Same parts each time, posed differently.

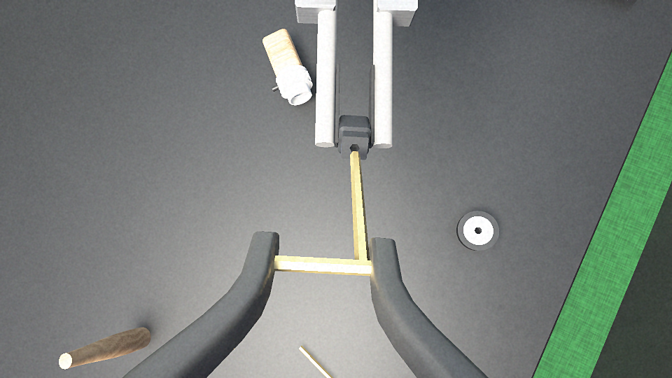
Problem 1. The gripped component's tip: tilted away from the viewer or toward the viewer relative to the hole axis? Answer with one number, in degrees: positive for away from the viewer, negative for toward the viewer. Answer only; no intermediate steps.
0
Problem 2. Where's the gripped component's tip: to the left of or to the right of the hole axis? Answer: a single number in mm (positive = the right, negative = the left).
0

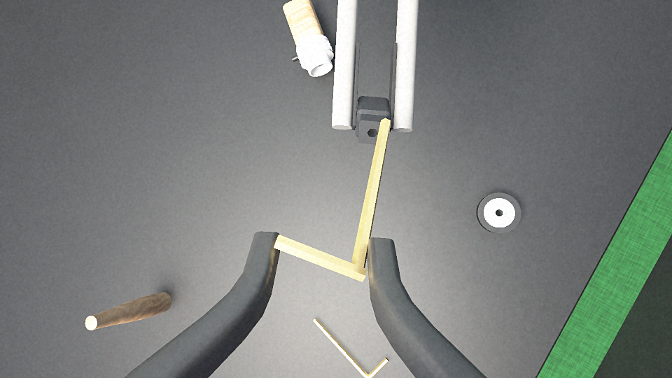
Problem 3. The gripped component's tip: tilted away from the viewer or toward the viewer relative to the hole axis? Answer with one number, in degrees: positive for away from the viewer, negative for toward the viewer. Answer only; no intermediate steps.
-10
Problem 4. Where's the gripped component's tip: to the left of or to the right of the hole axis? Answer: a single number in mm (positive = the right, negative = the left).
6

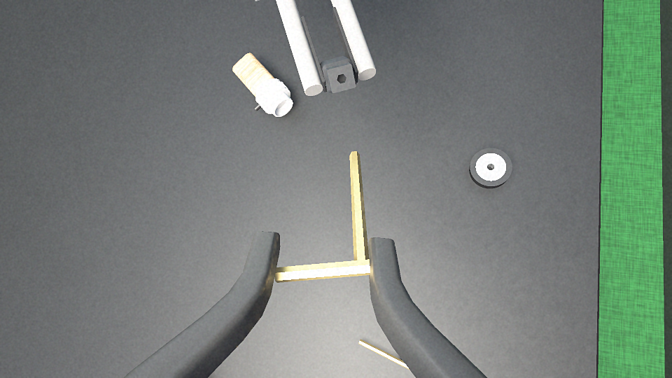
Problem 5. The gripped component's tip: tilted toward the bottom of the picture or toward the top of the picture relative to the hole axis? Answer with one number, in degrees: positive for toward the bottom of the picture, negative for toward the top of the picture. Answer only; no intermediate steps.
-7
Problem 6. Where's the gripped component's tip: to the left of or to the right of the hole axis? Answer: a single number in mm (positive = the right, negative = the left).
2

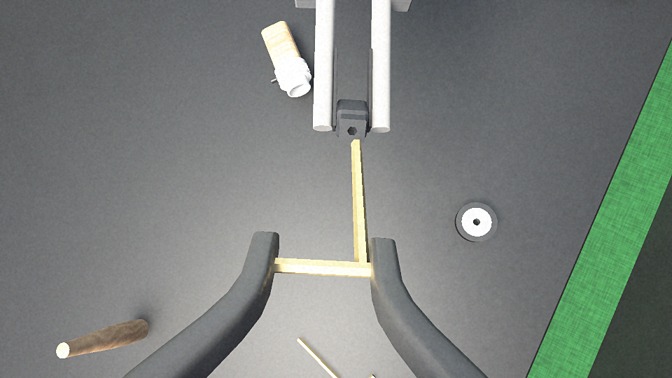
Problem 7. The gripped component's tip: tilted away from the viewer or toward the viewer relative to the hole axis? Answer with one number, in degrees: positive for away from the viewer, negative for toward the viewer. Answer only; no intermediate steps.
-5
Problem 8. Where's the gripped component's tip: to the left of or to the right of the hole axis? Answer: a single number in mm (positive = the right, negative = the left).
1

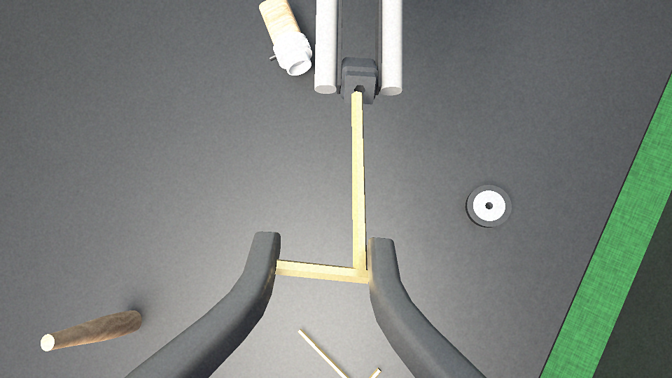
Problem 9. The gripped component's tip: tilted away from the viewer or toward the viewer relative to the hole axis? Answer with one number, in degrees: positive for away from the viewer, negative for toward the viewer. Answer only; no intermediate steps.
-27
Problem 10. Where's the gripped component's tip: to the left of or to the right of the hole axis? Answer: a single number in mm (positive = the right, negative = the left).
-1

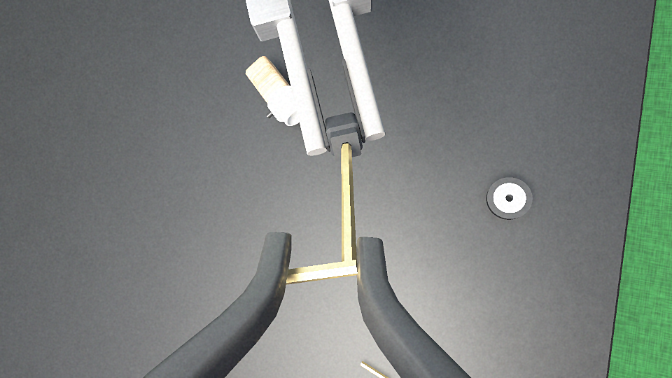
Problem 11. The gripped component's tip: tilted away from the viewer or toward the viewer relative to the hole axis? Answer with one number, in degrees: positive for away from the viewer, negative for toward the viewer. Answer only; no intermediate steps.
-5
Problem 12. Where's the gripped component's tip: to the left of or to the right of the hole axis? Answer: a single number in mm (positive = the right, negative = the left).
0

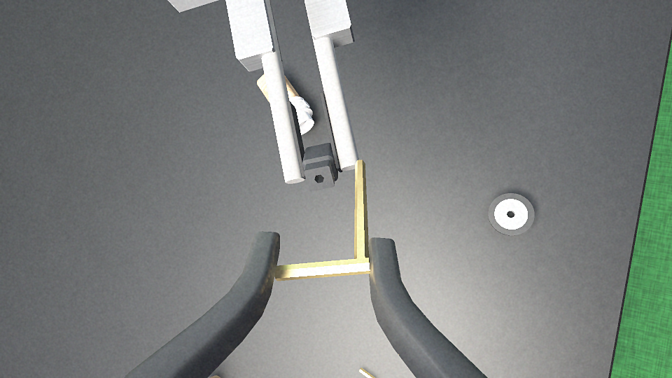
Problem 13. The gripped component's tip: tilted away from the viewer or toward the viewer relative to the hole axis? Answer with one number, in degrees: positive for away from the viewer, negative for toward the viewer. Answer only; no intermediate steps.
3
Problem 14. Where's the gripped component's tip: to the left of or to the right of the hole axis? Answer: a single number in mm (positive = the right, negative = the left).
18

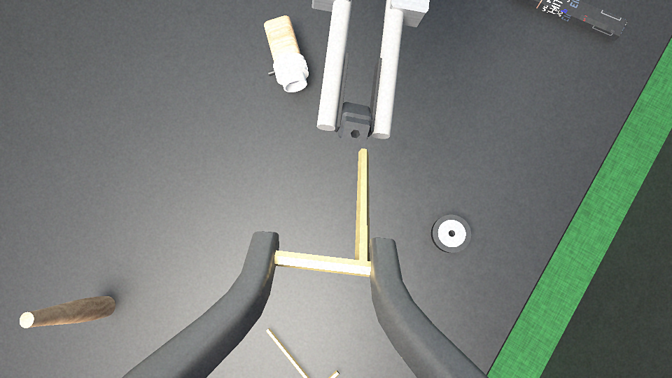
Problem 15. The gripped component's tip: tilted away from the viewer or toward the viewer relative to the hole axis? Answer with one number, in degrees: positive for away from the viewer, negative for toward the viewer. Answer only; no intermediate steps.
-1
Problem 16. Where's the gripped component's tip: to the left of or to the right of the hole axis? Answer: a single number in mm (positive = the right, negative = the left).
3
